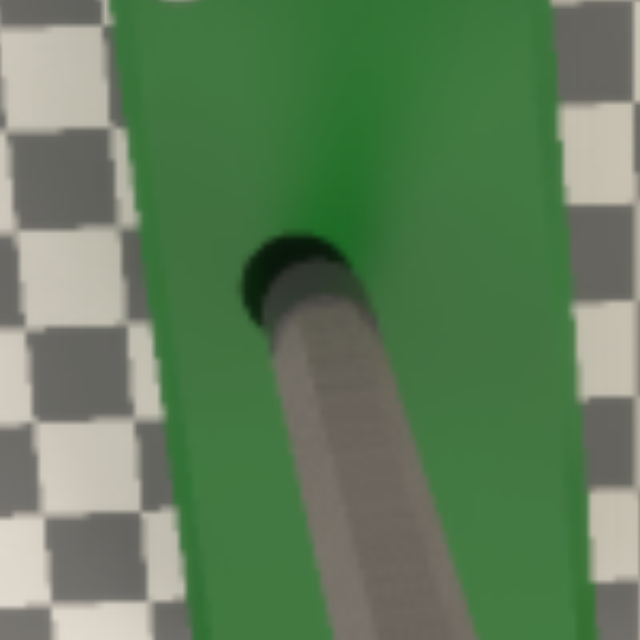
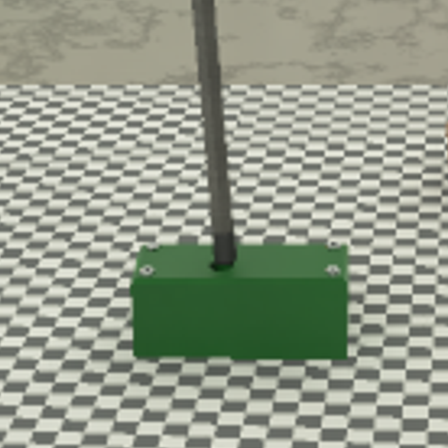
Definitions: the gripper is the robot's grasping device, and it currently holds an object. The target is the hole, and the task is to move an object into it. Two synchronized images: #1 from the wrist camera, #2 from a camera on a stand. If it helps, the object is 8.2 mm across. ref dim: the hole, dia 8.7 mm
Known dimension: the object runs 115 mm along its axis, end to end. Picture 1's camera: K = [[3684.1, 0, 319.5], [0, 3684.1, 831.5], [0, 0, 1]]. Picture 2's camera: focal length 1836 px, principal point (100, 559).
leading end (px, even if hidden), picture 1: (316, 309)
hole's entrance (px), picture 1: (298, 287)
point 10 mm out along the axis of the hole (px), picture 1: (296, 335)
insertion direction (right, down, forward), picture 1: [0.01, -0.48, 0.88]
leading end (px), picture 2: (225, 262)
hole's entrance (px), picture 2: (221, 265)
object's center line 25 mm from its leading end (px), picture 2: (219, 192)
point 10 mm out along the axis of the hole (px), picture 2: (220, 239)
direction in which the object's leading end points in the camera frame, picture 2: [0.11, 0.88, 0.46]
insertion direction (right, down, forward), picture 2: [0.06, 0.84, 0.54]
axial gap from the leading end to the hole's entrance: 0.7 mm
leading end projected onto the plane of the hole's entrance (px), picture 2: (225, 264)
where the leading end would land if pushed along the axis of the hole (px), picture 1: (316, 306)
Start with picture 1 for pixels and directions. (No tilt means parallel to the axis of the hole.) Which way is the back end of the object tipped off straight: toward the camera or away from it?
The back end is tipped toward the camera.
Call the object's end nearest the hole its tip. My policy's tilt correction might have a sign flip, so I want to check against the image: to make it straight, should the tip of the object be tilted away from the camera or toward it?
The tip should be tilted toward the camera.
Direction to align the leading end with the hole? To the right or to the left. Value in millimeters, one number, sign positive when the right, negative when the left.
-1.4
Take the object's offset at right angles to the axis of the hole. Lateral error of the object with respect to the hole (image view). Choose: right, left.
Right
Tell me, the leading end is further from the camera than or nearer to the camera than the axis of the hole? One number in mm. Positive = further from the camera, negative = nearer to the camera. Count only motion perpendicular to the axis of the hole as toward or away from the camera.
+1.4
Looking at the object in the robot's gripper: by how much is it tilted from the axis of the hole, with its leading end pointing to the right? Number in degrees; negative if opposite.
-4.6
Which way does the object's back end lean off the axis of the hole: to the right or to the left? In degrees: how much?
4.6° right
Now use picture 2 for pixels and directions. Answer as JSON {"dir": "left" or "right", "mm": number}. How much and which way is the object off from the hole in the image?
{"dir": "right", "mm": 1.7}
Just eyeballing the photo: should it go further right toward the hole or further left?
It should go further left.
